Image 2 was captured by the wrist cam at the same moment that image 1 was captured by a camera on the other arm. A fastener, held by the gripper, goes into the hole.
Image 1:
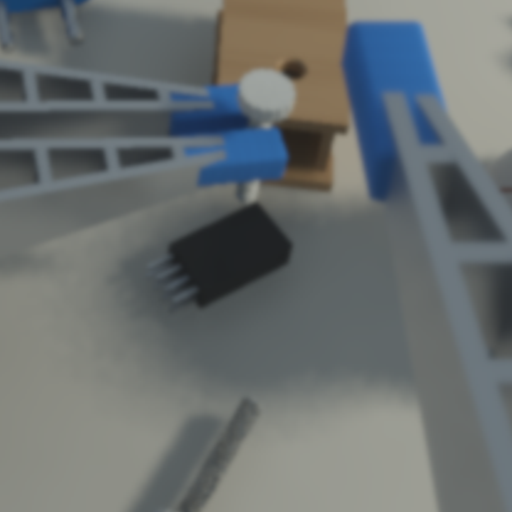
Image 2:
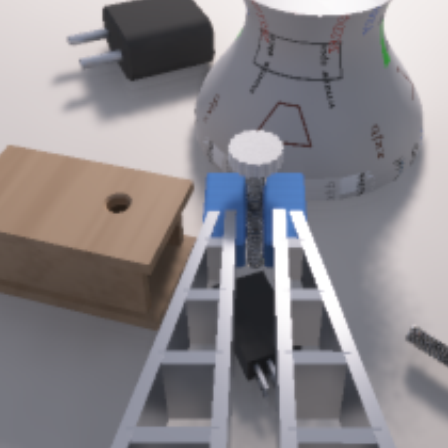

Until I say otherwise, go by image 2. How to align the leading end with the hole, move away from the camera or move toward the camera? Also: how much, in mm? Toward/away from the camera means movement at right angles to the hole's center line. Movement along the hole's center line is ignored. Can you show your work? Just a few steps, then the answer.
Image 2: leading end at [255, 262], hole at [117, 202]
Image 1: leading end at [245, 195], hole at [291, 68]
Let g be the gap along the axis, d the offset away from image 2's camera, and s the offset to the right in image 2
s ≈ 33.9 mm
In image 2 it looks -20.3 mm out along the axis: 0.73 g + 0.67 d - 0.08 s = -20.3
In image 1 it looks -4.1 mm across the axis (right is positive): 0.85 d + 0.53 s = -4.1
Solving: g = -0.3 mm, d = -26.0 mm
So: 26.0 mm away
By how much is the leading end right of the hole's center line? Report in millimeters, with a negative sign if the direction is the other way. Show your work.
Leading end at [255, 262], hole at [117, 202]
Gap along the axis ≈ 0.2 mm
Pushed straight in, it lands at [255, 262]
Its miss has a component of 131.4 px right
Scale that way ≈ 3.88 px/mm
Offset = 131.4 / 3.88 = 33.9 mm
So: 33.9
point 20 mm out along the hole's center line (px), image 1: [304, 13]
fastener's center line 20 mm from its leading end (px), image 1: [256, 140]
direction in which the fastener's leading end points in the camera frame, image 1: [-0.04, 0.72, 0.69]
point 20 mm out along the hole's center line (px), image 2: [108, 145]
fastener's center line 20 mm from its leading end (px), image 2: [255, 203]
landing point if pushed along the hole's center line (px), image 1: [245, 195]
